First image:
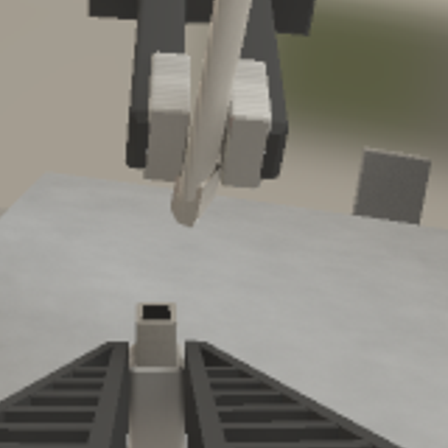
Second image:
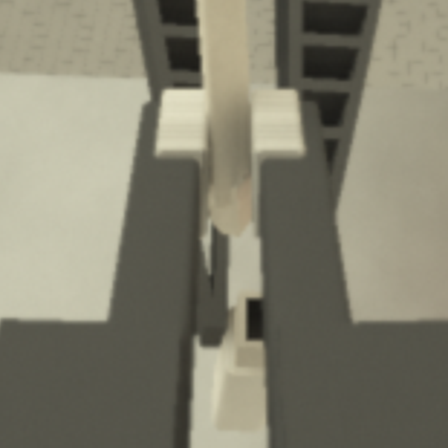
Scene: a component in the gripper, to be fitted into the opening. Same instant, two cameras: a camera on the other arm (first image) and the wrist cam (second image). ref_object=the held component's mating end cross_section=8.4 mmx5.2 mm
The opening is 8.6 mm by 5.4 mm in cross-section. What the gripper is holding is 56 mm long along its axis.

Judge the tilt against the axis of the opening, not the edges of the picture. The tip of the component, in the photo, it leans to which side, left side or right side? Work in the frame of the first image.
left
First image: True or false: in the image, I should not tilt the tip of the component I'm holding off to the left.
True
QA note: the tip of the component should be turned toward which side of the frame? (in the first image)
Right
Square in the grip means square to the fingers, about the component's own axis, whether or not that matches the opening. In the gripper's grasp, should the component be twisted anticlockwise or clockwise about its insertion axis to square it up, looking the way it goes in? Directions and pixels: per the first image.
Anticlockwise
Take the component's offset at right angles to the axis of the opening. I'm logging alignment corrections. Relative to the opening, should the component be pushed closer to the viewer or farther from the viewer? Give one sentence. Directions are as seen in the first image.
It should be pushed farther from the viewer.
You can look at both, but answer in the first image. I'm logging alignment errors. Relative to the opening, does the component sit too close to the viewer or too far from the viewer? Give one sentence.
It sits too close to the viewer.
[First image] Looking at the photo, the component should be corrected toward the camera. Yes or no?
No
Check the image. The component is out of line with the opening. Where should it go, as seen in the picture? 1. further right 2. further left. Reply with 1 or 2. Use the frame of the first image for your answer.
2
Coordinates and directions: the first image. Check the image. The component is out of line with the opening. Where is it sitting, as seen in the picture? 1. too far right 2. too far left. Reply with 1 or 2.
1
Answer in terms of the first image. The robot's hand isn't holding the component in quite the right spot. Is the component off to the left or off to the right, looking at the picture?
It's off to the right.
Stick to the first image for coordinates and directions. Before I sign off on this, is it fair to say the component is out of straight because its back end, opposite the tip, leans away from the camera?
No
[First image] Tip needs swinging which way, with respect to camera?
Toward the camera.
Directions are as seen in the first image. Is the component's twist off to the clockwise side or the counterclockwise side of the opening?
clockwise
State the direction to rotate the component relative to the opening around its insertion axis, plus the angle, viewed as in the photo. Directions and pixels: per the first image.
counterclockwise, 25°
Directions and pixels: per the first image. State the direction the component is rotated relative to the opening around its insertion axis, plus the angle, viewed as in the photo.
clockwise, 25°
